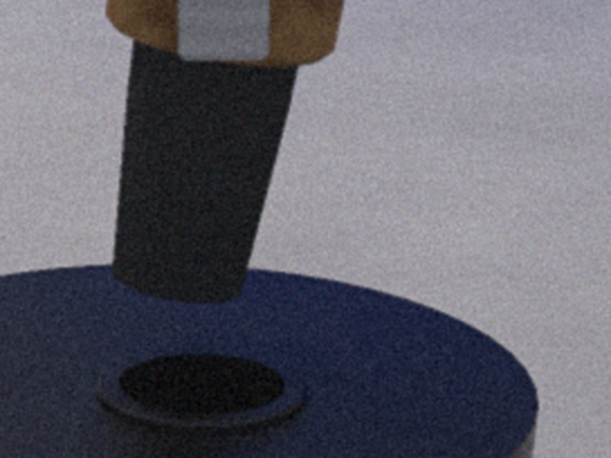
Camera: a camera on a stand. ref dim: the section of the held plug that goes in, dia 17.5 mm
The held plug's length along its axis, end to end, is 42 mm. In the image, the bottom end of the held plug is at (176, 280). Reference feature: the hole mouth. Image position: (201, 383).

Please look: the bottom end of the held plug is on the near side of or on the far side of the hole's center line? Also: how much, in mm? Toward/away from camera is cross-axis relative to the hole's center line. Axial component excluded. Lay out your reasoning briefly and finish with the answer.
Tip at (176, 280), hole at (201, 383)
Gap along the axis ≈ 6.9 mm
Pushed straight in, it lands at (175, 338)
Its miss has a component of 44.1 px to the far side
Scale that way ≈ 3.2 px/mm
Offset = 44.1 / 3.2 = 13.8 mm
=> 13.8 mm to the far side
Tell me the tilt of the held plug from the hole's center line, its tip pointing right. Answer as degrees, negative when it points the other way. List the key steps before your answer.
Tip at (176, 280)
20 mm back along its center line: (207, 103)
If it were straight, that would be at (181, 101)
The difference has a component of 26.1 px right
At about 9.34 px/mm, that's 26.1 / 9.34 = 2.8 mm
Its top leans asin(2.8 / 20) = 8° that way, so its tip points left
=> -8
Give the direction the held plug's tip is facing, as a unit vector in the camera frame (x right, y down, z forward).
[-0.13, 0.88, 0.45]
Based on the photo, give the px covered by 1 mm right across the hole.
9.4
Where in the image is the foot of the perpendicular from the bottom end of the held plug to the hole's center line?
(203, 322)
